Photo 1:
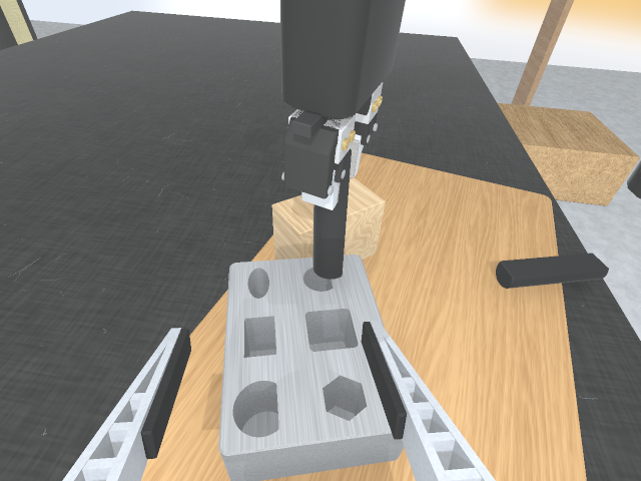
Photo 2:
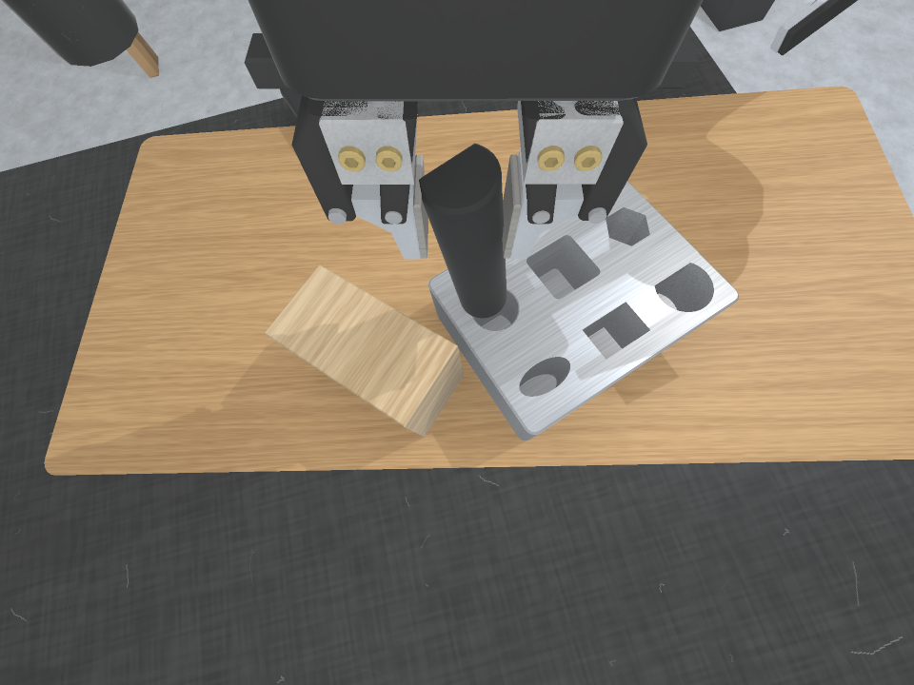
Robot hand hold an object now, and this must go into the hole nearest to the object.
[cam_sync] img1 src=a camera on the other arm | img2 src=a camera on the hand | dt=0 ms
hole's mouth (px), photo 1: (320, 277)
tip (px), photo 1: (329, 269)
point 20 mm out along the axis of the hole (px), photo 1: (322, 256)
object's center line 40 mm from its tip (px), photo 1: (332, 219)
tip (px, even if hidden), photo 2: (483, 296)
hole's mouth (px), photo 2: (494, 308)
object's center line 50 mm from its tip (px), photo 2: (473, 246)
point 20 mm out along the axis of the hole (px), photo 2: (496, 290)
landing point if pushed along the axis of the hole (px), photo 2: (483, 300)
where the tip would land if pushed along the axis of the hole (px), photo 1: (329, 274)
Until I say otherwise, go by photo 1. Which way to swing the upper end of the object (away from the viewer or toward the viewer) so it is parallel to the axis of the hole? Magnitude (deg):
toward, 5°
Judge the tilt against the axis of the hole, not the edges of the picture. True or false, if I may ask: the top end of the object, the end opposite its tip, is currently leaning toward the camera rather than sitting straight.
False
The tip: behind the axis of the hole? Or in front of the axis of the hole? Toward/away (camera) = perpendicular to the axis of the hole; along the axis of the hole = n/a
behind
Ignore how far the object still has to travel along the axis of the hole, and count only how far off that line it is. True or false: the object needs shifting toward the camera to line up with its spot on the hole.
True
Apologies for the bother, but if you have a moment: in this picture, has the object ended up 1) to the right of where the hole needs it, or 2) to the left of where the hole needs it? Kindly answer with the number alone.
1
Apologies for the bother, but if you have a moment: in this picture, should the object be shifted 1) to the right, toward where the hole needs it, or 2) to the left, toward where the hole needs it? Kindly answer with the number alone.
2
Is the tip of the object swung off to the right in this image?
Yes.
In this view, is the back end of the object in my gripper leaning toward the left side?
Yes
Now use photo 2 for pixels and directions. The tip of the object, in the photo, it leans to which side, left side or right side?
right
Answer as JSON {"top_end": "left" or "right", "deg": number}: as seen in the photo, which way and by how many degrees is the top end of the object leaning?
{"top_end": "left", "deg": 4}
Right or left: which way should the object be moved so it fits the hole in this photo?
right
